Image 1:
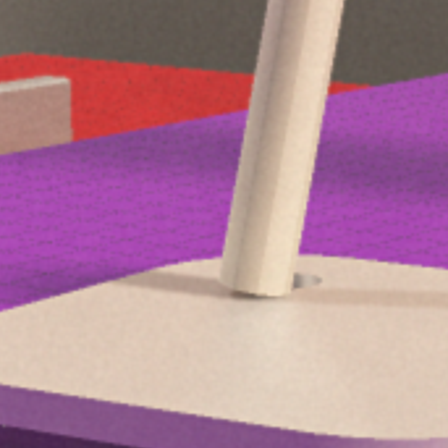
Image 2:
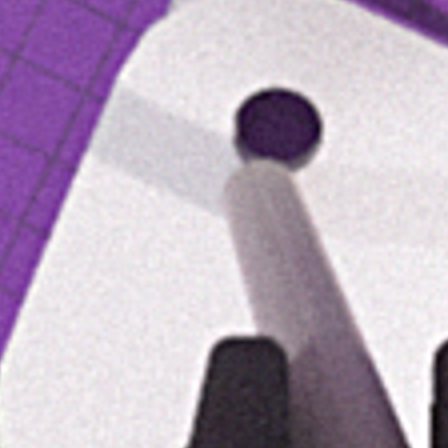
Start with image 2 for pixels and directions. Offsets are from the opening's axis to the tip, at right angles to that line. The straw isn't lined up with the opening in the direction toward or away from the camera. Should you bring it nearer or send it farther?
Nearer

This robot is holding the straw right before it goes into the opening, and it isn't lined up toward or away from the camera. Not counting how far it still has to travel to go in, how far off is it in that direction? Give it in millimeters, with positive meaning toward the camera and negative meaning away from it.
-8 mm

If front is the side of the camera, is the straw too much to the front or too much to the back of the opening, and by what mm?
Too much to the back, 8 mm.

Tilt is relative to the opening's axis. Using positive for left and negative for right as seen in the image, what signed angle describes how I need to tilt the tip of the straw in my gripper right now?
-10°

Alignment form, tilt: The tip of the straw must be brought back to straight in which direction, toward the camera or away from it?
The tip must be brought back 2° toward the camera.

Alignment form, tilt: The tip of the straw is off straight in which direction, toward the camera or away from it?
The tip is off straight by 2° away from the camera.

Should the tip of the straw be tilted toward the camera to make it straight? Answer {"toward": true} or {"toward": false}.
{"toward": true}
